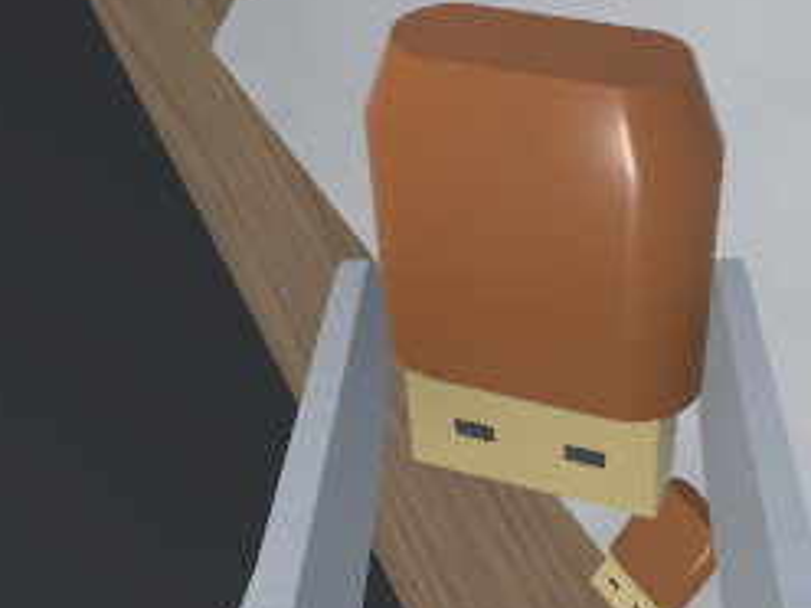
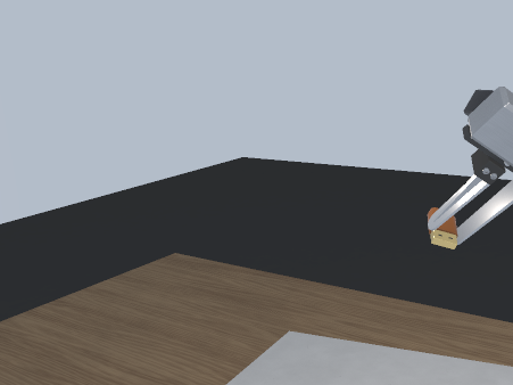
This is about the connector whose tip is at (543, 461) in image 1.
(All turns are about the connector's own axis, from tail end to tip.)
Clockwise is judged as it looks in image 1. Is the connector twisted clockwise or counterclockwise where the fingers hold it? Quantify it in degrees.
clockwise, 18 degrees
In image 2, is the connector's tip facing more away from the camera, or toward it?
toward
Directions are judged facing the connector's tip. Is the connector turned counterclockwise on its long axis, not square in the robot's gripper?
yes
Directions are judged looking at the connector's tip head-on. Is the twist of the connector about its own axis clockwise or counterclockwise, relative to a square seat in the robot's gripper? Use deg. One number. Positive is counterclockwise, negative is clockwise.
18
